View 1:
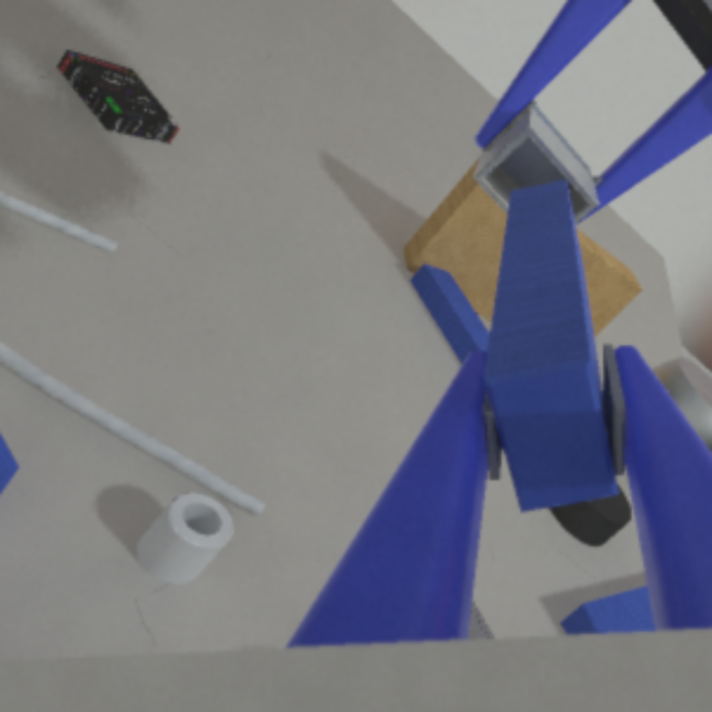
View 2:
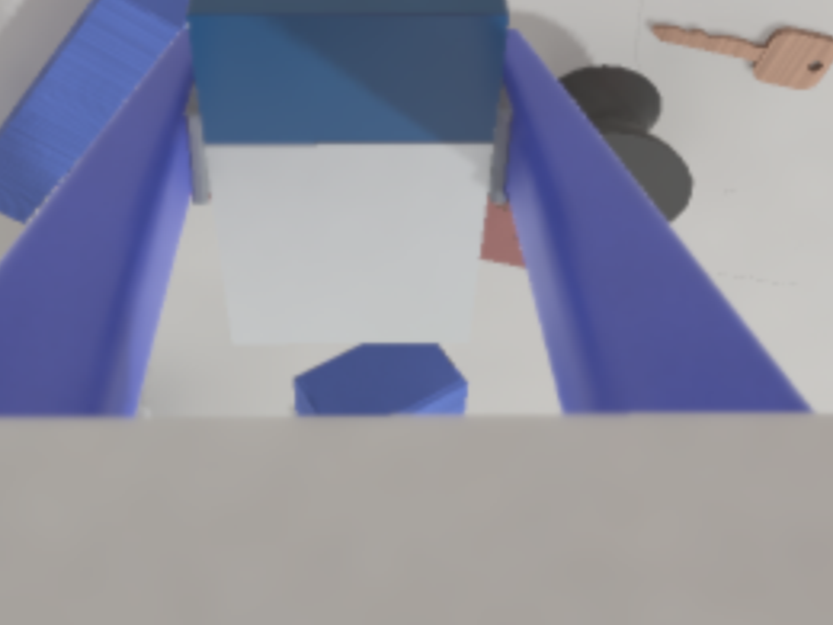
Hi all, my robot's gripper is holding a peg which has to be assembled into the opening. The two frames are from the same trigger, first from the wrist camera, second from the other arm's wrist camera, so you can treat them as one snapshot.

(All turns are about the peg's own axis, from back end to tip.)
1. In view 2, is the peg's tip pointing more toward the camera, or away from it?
Toward

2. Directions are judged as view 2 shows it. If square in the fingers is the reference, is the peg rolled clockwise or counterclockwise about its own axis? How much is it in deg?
Clockwise, 10°

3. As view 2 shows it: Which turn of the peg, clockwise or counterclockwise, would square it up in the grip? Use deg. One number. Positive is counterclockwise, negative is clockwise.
10
